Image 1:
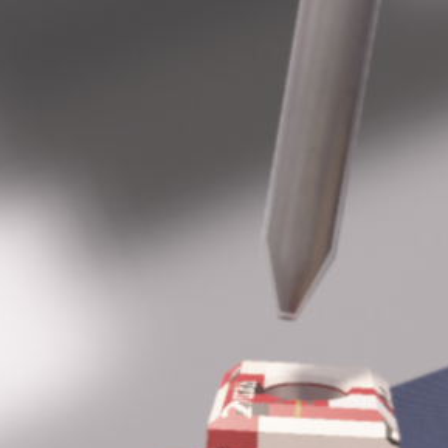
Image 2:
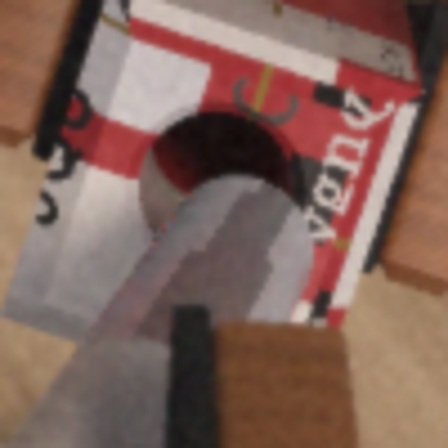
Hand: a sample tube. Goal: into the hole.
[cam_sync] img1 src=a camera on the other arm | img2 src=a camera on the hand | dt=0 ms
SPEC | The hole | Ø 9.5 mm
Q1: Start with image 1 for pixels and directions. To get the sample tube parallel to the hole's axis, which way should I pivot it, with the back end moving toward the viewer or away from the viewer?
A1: toward

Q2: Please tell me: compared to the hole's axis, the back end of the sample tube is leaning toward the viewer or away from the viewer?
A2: away

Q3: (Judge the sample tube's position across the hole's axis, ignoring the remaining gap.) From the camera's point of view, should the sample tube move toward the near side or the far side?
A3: Toward the far side.

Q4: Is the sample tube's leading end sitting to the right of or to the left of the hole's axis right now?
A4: left

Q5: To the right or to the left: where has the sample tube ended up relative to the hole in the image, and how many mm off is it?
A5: To the left, 2.5 mm

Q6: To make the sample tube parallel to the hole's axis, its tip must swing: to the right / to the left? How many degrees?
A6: right, 7 degrees
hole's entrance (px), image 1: (305, 387)
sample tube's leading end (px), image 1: (286, 318)
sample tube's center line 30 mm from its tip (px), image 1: (332, 48)
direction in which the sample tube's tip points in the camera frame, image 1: [-0.16, 0.98, 0.09]
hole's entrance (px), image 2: (215, 190)
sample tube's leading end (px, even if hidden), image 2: (258, 219)
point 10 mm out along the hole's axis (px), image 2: (211, 230)
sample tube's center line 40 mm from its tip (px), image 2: (138, 420)
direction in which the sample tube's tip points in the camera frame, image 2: [0.20, -0.04, 0.98]
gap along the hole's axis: 8.0 mm
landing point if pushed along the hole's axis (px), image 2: (259, 188)
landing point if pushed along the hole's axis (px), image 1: (283, 388)

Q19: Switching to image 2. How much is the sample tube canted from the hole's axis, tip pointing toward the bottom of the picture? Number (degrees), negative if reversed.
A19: 0

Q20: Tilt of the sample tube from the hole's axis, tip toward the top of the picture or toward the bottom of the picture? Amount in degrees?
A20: 0 degrees
